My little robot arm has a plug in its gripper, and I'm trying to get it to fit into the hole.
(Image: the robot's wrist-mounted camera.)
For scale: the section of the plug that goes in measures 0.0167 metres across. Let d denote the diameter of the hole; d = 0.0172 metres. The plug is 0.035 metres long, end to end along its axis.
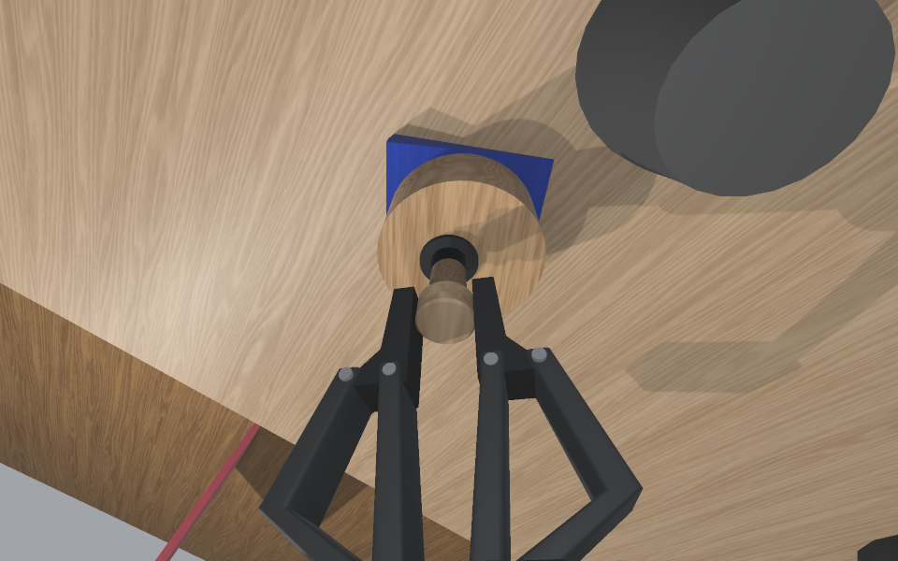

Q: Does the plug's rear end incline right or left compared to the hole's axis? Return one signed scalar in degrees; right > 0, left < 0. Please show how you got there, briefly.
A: Tip at (448, 272)
30 mm back along its center line: (446, 316)
If it were straight, that would be at (446, 316)
The difference has a component of 0.0 px right
At about 2.57 px/mm, that's 0.0 / 2.57 = 0.0 mm
Its rear end leans asin(0.0 / 30) = 0° that way
So: 0
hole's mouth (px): (448, 263)
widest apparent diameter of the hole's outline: 37 px
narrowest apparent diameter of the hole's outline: 31 px
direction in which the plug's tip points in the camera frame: [0.03, -0.58, 0.82]
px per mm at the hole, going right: 2.1
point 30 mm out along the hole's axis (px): (446, 303)
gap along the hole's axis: 8.3 mm
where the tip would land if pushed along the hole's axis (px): (449, 262)
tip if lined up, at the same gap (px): (448, 273)
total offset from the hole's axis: 0.2 mm
